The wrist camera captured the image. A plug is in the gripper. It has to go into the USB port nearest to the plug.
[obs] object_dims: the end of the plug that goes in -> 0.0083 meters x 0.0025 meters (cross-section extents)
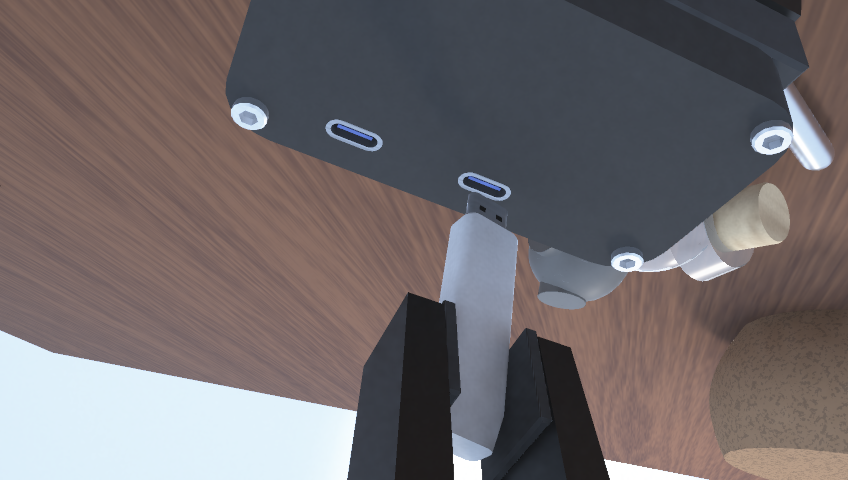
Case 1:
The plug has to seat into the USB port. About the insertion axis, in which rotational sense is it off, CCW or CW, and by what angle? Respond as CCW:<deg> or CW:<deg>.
CW:10
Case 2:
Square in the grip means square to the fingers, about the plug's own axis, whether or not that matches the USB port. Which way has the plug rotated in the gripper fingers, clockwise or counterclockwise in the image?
Clockwise
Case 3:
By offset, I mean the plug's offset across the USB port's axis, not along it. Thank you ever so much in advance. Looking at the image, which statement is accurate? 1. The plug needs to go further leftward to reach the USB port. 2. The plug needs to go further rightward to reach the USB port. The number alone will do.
1
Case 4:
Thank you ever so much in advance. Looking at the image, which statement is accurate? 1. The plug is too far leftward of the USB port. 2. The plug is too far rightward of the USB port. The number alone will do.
2
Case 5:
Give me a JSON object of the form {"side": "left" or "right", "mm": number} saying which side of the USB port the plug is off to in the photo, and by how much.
{"side": "right", "mm": 0.9}
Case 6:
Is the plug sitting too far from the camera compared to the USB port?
No
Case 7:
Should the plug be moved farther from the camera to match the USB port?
Yes
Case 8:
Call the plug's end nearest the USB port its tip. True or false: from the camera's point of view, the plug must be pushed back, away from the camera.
True
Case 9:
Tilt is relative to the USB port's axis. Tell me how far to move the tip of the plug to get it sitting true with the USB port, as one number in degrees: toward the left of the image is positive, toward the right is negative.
2°
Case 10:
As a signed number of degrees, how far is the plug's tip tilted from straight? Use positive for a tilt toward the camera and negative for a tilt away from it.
-2°
